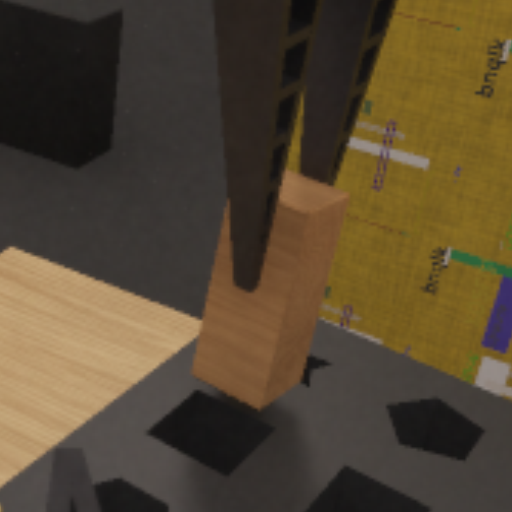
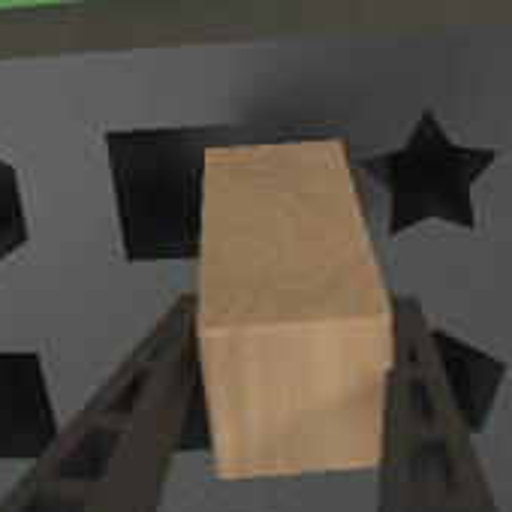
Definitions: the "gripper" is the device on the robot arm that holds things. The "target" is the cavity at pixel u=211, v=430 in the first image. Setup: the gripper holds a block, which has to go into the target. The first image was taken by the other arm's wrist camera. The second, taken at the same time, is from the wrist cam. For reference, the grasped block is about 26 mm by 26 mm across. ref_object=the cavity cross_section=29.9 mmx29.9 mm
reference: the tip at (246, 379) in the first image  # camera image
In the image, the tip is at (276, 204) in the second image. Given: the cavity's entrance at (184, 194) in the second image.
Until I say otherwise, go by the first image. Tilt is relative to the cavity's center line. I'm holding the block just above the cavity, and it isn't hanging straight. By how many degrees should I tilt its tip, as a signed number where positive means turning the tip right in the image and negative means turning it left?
3°

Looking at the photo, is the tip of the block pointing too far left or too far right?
It's pointing too far left.
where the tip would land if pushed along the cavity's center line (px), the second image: (278, 186)
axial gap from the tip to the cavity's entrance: 8.8 mm
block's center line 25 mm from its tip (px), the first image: (261, 312)
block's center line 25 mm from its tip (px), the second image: (283, 262)

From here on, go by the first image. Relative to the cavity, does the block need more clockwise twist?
No.

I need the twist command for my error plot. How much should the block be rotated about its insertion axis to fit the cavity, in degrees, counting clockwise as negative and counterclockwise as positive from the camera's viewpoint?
2°

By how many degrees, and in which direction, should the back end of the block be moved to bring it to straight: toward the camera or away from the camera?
5°, toward the camera

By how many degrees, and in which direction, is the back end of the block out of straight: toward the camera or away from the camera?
5°, away from the camera
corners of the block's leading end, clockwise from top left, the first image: (194, 376), (234, 351), (297, 382), (258, 410)
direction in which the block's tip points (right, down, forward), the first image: [-0.15, 0.89, 0.43]

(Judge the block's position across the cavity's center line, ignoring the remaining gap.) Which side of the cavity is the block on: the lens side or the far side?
the far side

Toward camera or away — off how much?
18.2 mm away from the camera.
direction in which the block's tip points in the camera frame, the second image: [-0.18, -0.34, 0.92]
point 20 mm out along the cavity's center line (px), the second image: (170, 237)

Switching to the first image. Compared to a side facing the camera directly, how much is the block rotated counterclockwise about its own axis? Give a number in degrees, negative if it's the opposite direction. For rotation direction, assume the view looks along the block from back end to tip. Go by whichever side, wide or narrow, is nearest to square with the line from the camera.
-25
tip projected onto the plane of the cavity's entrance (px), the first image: (242, 401)
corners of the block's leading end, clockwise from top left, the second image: (210, 150), (335, 142), (339, 254), (220, 262)

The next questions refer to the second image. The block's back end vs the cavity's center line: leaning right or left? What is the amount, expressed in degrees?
5° right

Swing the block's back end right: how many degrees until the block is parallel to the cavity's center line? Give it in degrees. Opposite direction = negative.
-5
